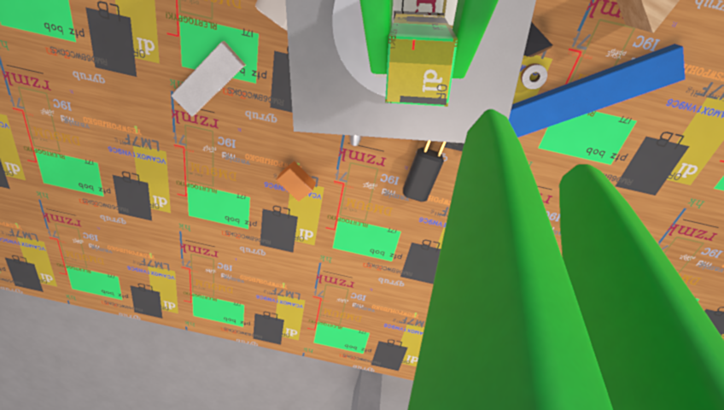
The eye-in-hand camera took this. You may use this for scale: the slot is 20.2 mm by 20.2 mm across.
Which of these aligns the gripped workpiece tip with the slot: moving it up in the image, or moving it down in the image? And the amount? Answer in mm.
0.0 mm

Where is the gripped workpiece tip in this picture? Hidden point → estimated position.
[417, 40]

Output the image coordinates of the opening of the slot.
[416, 38]

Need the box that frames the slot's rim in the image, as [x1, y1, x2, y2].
[390, 10, 444, 65]

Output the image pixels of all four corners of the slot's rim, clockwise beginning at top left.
[393, 10], [444, 12], [438, 65], [390, 62]

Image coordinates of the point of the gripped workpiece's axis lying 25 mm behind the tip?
[418, 51]

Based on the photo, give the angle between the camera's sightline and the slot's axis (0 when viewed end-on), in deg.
8.6°

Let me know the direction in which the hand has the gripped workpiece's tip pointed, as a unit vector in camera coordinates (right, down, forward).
[0.11, -0.52, 0.85]

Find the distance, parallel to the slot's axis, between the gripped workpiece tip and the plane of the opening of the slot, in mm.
Can't tell exactly when looking along the axis: probably 0 to 18 mm. A side view would settle it.

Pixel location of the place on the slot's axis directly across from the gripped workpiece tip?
[416, 40]

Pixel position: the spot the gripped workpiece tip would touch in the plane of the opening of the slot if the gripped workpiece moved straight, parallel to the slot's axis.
[417, 38]
